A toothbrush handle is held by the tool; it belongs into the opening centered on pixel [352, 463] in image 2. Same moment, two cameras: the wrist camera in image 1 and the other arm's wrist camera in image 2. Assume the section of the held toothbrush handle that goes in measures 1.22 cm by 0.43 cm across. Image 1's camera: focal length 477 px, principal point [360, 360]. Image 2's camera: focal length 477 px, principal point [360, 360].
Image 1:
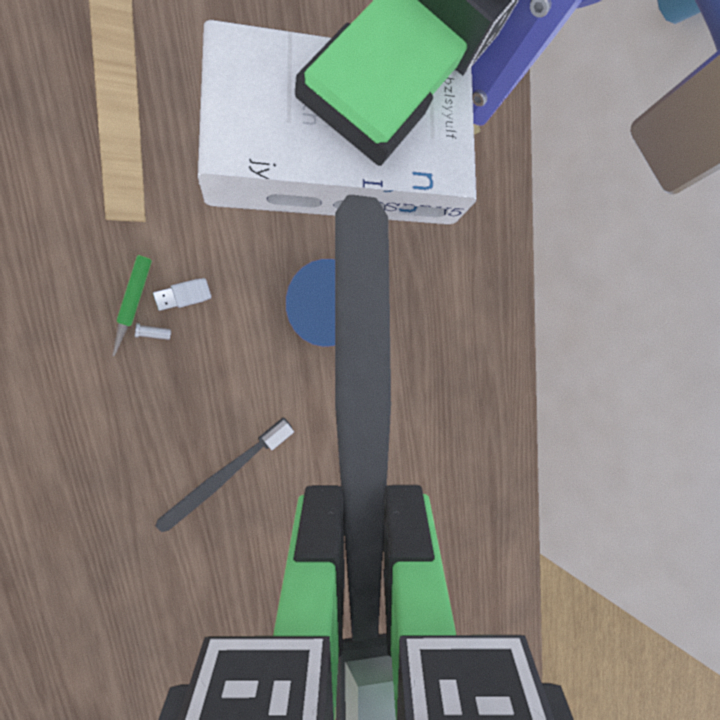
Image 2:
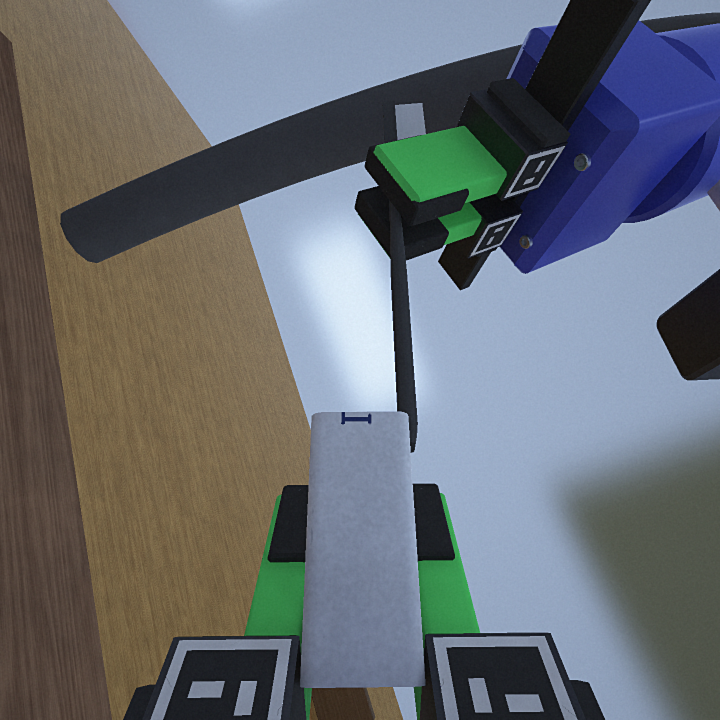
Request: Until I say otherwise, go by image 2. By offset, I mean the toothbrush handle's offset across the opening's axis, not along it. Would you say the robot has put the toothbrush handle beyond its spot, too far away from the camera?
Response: Yes
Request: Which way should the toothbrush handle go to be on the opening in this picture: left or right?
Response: left
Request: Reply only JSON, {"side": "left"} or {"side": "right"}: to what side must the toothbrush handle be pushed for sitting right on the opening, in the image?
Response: {"side": "left"}
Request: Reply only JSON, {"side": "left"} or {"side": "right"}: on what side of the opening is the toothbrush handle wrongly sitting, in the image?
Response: {"side": "right"}
